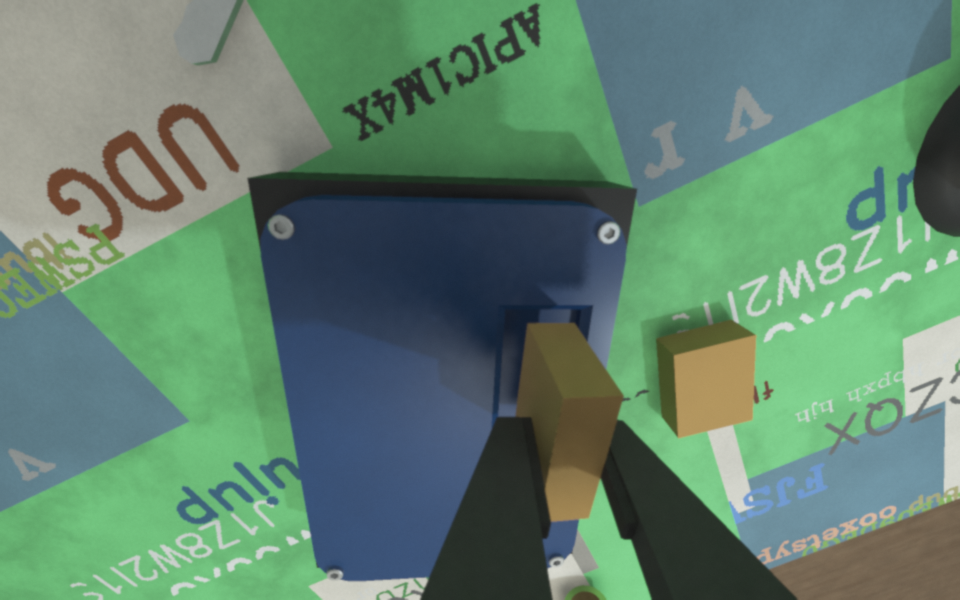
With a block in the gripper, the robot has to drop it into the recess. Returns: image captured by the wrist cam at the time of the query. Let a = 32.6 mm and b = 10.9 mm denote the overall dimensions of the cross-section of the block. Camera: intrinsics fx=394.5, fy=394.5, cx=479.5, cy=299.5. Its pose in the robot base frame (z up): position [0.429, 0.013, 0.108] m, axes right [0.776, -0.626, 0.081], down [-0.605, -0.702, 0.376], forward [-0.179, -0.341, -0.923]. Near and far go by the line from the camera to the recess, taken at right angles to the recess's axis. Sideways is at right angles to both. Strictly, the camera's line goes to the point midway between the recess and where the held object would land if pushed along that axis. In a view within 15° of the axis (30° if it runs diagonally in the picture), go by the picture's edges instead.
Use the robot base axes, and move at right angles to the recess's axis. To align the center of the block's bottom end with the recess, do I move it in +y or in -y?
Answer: -y
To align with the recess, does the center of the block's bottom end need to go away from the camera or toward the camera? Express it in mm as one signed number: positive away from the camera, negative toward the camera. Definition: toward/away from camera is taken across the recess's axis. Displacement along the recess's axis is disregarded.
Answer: +3.2
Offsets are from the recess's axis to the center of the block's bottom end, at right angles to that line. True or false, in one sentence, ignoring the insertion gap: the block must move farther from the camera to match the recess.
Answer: True, it must move farther from the camera.
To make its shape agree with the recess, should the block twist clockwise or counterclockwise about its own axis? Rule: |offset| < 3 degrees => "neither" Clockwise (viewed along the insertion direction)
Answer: neither
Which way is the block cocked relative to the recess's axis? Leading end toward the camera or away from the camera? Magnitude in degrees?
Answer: Toward, 5 degrees
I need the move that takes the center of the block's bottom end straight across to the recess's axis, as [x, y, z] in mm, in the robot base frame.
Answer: [-2.2, -2.7, 0.0]
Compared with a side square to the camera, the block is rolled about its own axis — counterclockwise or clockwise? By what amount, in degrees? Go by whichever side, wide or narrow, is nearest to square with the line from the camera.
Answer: Clockwise, 26 degrees
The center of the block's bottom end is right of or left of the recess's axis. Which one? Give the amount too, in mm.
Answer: Right, 1.3 mm
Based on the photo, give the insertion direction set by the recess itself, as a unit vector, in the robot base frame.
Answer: [0.00, 0.00, -1.00]
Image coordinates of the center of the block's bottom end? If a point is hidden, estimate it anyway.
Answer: (541, 380)
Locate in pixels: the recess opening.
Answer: (537, 385)
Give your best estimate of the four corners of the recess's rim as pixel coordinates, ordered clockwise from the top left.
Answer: (506, 312), (584, 312), (564, 446), (497, 448)
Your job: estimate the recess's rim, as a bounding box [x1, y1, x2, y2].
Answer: [497, 312, 584, 448]
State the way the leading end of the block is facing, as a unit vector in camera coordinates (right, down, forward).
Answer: [-0.13, -0.45, 0.88]
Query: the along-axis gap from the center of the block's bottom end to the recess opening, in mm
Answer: 3.2 mm
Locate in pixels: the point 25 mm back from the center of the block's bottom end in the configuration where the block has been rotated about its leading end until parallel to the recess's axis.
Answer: (571, 456)
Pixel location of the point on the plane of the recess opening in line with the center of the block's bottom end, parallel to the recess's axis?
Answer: (538, 373)
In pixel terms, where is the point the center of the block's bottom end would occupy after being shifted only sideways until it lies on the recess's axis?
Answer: (540, 392)
